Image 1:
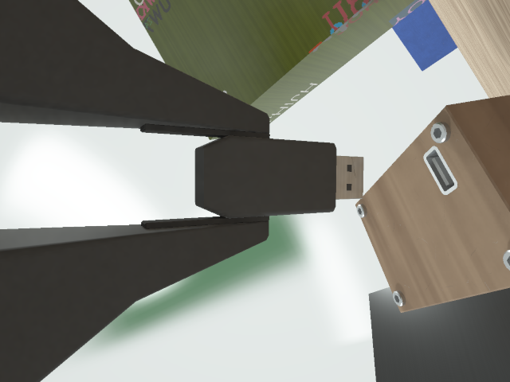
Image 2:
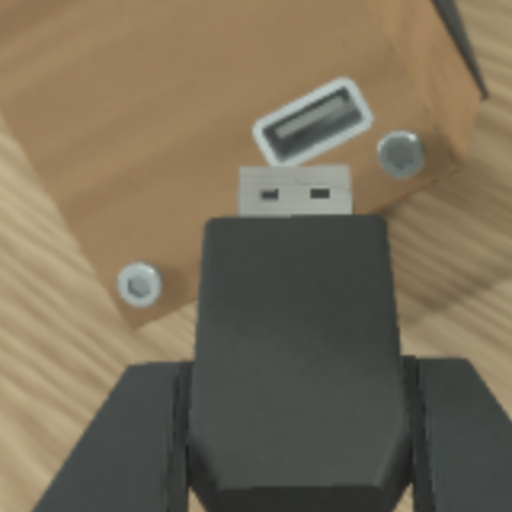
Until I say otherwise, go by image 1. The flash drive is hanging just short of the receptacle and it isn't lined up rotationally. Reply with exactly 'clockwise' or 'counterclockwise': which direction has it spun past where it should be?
clockwise
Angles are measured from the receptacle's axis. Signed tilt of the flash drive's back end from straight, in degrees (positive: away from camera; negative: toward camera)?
-18°
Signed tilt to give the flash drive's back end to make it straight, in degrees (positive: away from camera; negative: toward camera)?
+18°
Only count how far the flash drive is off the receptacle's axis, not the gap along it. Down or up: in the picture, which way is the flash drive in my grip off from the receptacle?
up
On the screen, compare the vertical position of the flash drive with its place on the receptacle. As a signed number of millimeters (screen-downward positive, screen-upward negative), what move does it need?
+2.8 mm
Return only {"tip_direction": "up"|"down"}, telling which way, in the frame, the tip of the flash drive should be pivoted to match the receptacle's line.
{"tip_direction": "up"}
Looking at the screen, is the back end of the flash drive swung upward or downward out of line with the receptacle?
upward
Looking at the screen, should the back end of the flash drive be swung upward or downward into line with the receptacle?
downward
